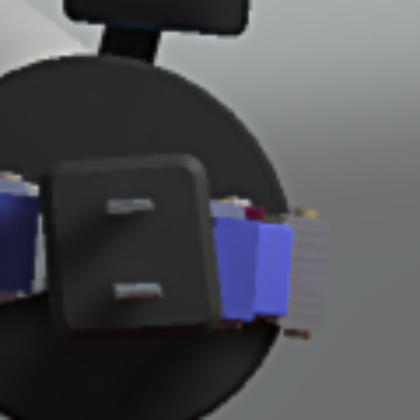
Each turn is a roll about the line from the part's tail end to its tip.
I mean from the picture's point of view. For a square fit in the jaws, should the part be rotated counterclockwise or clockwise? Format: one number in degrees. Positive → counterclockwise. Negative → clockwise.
-10
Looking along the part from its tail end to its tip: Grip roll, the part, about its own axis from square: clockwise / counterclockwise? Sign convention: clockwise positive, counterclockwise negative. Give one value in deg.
10
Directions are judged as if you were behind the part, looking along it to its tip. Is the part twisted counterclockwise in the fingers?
no
